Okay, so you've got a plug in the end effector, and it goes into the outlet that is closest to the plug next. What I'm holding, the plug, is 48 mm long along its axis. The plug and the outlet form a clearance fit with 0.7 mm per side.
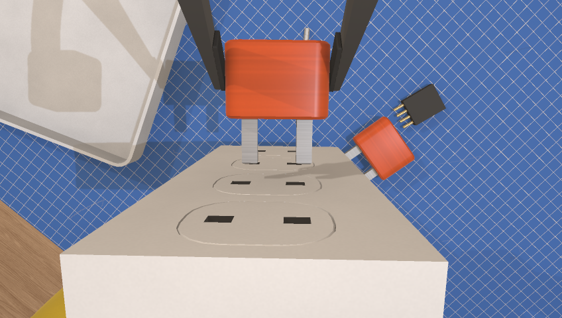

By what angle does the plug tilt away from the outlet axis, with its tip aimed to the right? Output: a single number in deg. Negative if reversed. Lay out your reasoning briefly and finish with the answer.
Tip at (276, 163)
30 mm back along its center line: (277, 89)
If it were straight, that would be at (277, 89)
The difference has a component of 0.0 px to the right
At about 2.52 px/mm, that's 0.0 / 2.52 = 0.0 mm
Its rear end leans asin(0.0 / 30) = 0° that way
So: 0
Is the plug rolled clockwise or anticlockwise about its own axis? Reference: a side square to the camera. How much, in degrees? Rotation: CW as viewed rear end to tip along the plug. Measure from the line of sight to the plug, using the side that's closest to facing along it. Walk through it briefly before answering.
Across its tip, its midline runs from (242, 163) to (311, 163)
Square to the camera, that would run from (242, 163) to (311, 163)
So it's rolled about 0°
So: 0°
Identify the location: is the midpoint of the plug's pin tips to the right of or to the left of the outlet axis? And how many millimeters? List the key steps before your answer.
Tip at (276, 163), outlet at (268, 183)
Gap along the axis ≈ 7.4 mm
Pushed straight in, it lands at (276, 180)
Its miss has a component of 8.6 px to the right
Scale that way ≈ 2.44 px/mm
Offset = 8.6 / 2.44 = 3.5 mm
So: 3.5 mm right
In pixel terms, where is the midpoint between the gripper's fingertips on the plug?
(277, 83)
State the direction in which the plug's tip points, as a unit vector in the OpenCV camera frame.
[-0.01, 0.99, 0.17]
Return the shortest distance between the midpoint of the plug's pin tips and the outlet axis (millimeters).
5.3
